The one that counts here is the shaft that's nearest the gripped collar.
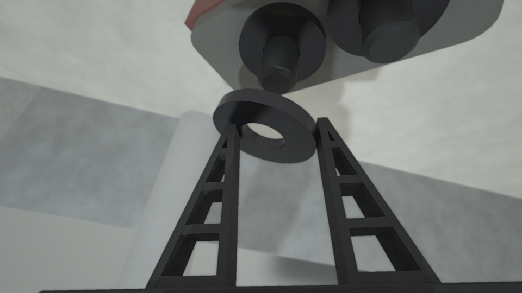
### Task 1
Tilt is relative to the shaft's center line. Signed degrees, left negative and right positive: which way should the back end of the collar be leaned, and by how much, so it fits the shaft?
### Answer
+10°

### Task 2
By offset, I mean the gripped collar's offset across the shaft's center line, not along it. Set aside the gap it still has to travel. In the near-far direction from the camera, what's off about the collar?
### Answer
It's too far from the camera.

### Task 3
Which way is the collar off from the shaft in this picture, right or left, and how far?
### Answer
Left, 1 mm

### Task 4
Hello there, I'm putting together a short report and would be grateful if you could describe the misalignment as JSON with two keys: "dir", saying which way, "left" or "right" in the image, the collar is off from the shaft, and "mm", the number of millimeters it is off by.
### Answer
{"dir": "left", "mm": 1}

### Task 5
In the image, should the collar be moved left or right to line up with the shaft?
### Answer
Right
